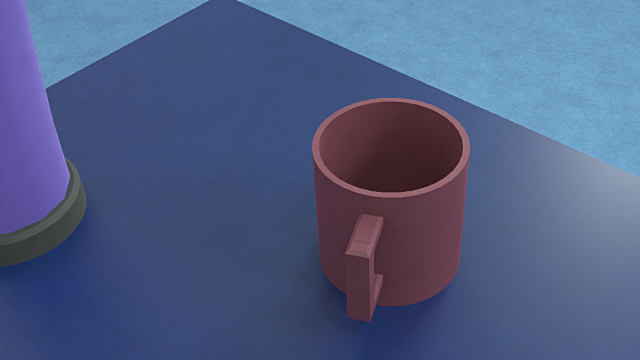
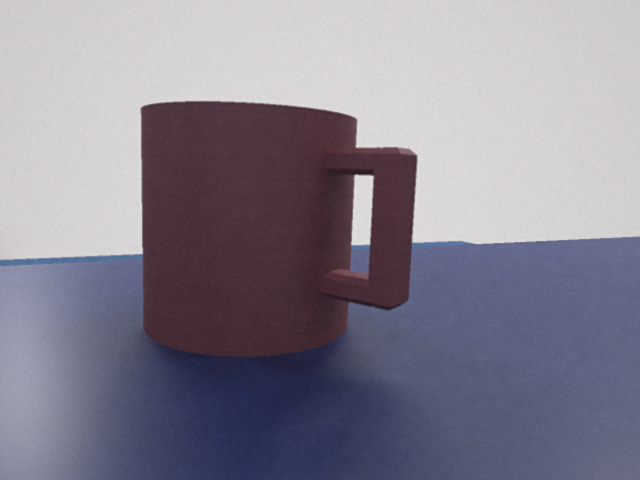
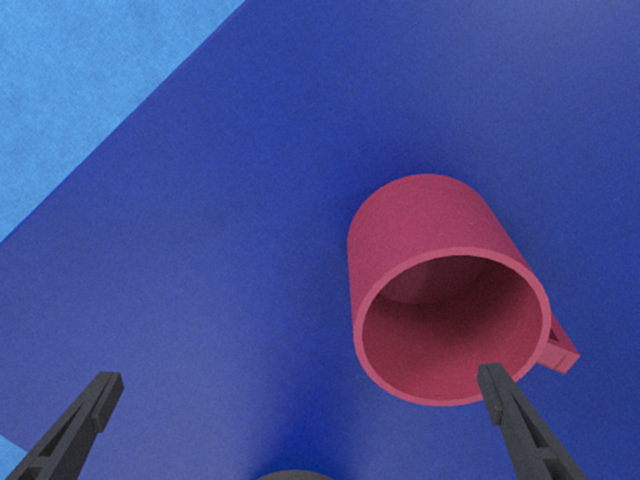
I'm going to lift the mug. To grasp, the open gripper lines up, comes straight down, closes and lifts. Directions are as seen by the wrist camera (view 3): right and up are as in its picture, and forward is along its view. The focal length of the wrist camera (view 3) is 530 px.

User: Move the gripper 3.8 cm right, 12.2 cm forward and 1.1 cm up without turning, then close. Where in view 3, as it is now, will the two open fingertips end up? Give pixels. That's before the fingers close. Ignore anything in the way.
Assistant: [298, 288] and [480, 284]

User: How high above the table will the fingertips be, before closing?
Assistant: 5.0 cm

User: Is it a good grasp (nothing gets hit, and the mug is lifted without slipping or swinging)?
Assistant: Yes
